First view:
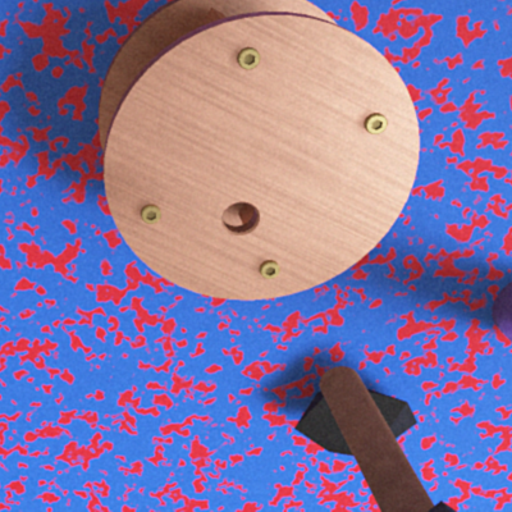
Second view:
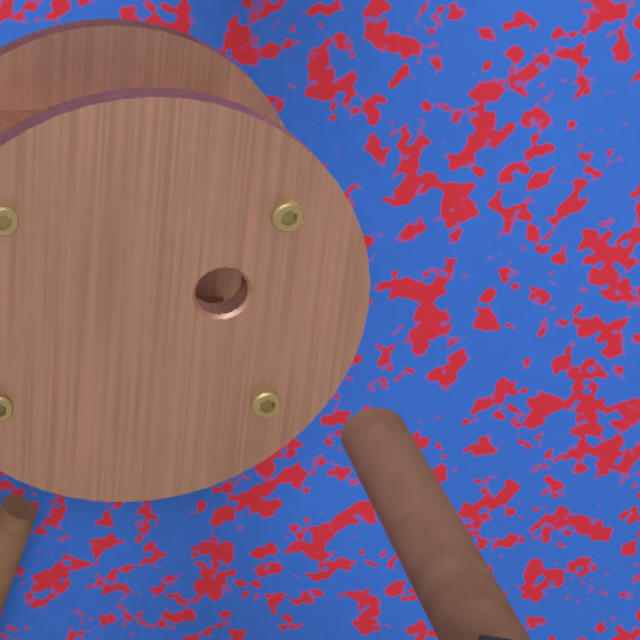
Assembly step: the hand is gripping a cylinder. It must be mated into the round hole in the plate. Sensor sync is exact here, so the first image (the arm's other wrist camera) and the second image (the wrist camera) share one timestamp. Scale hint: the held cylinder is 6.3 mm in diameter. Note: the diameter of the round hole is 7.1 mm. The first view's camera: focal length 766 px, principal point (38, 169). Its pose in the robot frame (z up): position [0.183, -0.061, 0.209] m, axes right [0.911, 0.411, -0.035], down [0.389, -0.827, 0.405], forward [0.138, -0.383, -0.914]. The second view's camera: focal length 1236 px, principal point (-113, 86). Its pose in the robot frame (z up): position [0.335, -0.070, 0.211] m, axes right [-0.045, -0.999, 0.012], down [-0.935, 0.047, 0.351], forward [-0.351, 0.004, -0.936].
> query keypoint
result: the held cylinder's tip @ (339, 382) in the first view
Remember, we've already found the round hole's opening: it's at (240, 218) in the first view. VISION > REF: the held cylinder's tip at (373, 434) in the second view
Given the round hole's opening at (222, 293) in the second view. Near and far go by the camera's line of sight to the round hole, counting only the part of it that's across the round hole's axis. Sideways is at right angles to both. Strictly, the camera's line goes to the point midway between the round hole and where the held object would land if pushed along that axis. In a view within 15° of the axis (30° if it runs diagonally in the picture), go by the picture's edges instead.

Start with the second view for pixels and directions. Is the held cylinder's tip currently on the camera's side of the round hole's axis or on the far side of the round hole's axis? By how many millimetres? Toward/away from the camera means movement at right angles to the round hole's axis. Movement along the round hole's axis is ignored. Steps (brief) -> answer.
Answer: The second view: leading end at (373, 434), round hole at (222, 293)
The first view: leading end at (339, 382), round hole at (240, 218)
Let g be the gap along the axis, d the offset away from the second view's camera, and s the offset to the right in the second view
s ≈ 6.9 mm
In the second view it looks 18.3 mm out along the axis: 0.55 g + 0.83 d - 0.03 s = 18.3
In the first view it looks 29.8 mm out along the axis: 0.5 g - 0.33 d + 0.8 s = 29.8
Solving: g = 44.0 mm, d = -6.9 mm
So: 6.9 mm to the camera's side

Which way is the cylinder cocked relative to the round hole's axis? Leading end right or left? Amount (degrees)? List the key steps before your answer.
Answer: Leading end at (373, 434)
20 mm back along its center line: (453, 583)
If it were straight, that would be at (464, 580)
The difference has a component of 10.6 px left
At about 12.19 px/mm, that's 10.6 / 12.19 = 0.9 mm
Its back end leans asin(0.9 / 20) = 3° that way, so its leading end points right
So: 3° right
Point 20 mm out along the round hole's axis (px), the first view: (262, 268)
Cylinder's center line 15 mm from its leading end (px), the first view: (375, 448)
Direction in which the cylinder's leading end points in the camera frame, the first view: [0.03, -0.36, 0.93]
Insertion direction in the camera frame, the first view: [0.03, -0.41, 0.91]
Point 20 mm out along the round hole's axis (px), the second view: (267, 378)
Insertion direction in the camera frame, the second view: [-0.01, -0.35, 0.94]
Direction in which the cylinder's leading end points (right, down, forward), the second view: [0.03, -0.36, 0.93]
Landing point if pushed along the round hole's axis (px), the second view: (247, 230)
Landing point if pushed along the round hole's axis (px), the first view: (272, 246)

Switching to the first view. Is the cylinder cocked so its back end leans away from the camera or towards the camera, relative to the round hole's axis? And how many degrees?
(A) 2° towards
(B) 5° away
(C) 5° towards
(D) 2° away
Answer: A

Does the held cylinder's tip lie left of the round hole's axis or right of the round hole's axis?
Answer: Right
